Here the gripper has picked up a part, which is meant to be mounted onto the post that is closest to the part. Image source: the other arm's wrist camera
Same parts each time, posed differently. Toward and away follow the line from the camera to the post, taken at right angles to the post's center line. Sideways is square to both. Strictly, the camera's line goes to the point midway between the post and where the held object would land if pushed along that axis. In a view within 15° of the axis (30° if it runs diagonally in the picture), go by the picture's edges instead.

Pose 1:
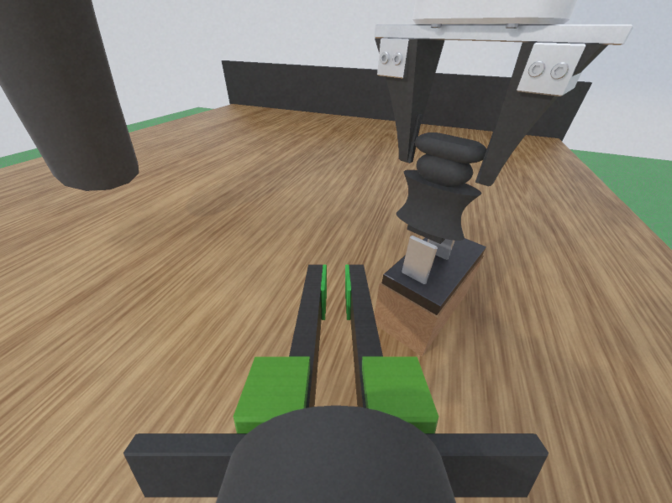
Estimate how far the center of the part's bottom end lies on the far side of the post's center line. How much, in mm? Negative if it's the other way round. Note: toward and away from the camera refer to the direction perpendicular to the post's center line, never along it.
0.0
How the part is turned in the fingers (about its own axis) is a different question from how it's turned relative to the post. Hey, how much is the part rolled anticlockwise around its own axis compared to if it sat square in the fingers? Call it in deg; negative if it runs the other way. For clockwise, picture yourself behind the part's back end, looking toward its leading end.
0.0
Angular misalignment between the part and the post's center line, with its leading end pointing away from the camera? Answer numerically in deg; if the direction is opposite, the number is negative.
0.0

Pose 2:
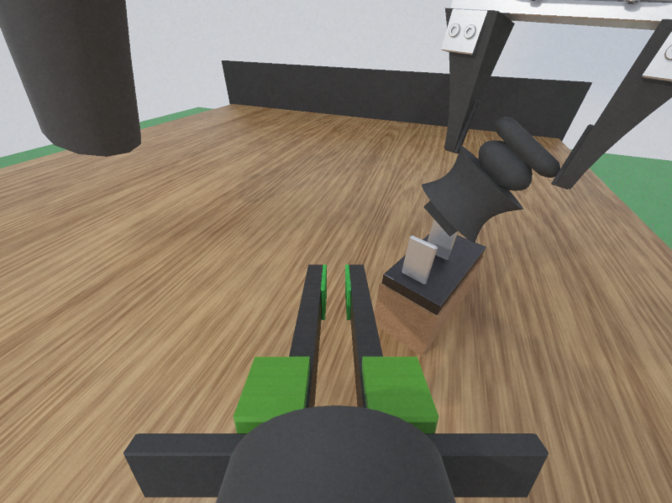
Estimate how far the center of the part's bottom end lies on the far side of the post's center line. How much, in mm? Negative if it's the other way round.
-2.5
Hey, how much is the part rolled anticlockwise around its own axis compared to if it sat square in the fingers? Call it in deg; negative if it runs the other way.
+2.9

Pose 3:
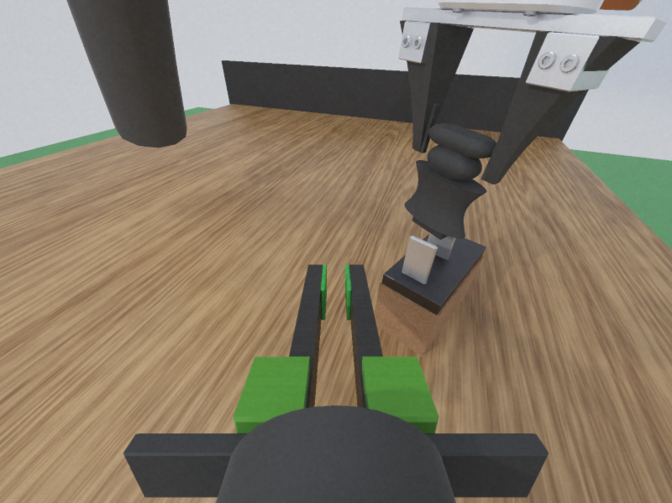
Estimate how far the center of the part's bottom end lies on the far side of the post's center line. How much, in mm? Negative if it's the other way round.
+1.5
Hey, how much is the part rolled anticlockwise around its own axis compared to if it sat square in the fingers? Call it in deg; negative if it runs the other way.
-1.7
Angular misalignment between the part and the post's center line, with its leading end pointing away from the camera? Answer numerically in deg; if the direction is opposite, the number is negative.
+0.4

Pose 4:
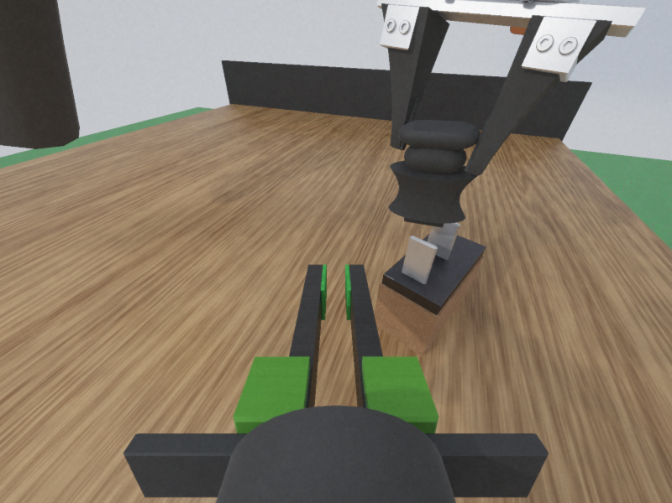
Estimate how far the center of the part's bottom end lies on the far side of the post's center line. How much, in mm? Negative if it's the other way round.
+1.4
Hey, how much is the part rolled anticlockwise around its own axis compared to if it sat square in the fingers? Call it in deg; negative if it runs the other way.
+17.4
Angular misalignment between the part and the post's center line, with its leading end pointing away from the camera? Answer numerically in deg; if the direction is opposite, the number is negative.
+10.5
